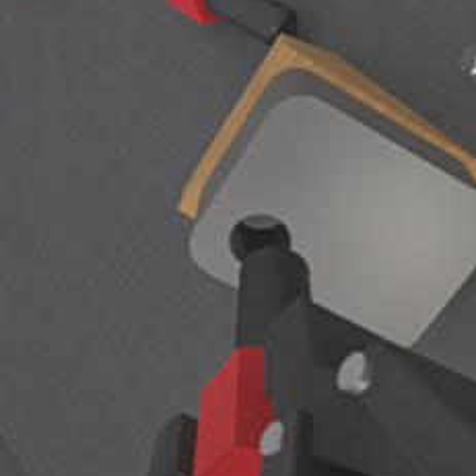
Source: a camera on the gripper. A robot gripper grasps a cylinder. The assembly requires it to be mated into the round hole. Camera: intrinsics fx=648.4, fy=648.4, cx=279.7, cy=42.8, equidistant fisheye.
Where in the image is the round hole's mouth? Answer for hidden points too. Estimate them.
(260, 242)
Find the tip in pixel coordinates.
(274, 269)
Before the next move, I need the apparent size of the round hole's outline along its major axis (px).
63
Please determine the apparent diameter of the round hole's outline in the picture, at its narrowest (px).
54
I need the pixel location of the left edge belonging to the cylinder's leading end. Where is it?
(248, 269)
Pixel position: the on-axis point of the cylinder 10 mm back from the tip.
(274, 297)
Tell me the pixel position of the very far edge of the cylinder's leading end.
(274, 288)
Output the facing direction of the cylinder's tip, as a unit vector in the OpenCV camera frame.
[-0.02, -0.30, 0.95]
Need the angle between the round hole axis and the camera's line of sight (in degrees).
28
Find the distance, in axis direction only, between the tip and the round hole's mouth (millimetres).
22.3
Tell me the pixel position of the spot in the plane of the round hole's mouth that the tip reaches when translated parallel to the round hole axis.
(273, 225)
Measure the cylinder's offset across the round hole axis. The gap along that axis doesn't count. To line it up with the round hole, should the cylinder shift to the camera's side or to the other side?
the other side
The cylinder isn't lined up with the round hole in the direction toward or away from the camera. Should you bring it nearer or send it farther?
Farther
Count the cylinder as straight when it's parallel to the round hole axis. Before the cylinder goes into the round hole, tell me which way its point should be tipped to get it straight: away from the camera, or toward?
Away
